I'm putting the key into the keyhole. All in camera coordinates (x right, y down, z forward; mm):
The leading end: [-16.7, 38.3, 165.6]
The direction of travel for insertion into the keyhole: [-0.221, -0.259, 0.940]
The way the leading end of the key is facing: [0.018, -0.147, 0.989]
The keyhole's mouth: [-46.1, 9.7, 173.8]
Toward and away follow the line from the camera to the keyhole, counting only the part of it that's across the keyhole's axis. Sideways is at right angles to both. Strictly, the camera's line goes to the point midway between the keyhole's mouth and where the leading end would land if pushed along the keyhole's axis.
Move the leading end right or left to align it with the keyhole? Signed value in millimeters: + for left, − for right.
+23.7
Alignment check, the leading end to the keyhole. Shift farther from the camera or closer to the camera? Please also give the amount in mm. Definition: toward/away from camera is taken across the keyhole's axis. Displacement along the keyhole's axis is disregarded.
Closer, 26.9 mm
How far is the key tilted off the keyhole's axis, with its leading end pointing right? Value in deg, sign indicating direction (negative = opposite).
+13
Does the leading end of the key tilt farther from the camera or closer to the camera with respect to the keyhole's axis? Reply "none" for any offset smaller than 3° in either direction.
Farther
